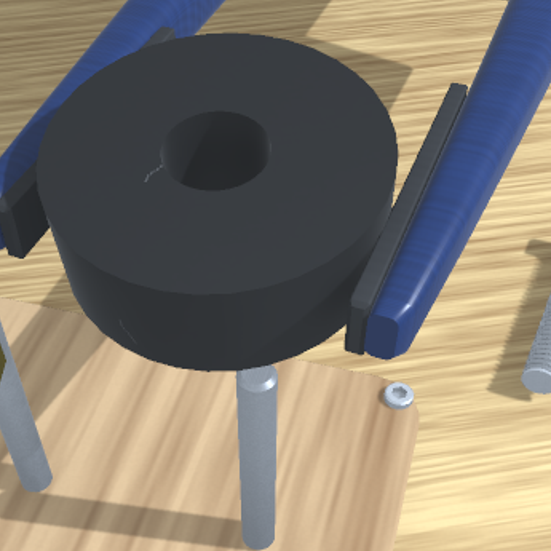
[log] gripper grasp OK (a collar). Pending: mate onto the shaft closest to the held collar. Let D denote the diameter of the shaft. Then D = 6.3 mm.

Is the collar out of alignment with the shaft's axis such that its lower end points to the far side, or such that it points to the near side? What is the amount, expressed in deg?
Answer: 8 degrees to the far side
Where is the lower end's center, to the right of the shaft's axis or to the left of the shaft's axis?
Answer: left
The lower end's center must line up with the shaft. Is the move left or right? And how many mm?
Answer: 4 mm right
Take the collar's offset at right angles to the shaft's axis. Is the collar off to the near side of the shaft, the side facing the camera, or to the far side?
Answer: near
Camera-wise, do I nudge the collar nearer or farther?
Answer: farther
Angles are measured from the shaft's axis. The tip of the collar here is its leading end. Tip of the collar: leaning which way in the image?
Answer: Right
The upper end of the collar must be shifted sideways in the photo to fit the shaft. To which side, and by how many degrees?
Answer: Right, 2°
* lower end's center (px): [224, 237]
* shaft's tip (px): [256, 372]
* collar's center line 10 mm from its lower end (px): [218, 178]
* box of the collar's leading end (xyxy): [65, 125, 386, 372]
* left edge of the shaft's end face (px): [241, 372]
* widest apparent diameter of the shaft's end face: 31 px
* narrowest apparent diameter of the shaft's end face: 24 px
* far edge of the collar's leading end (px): [222, 125]
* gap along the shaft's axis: 30 mm
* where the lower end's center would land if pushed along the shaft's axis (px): [231, 391]
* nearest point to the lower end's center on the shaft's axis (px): [255, 217]
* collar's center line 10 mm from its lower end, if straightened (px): [221, 170]
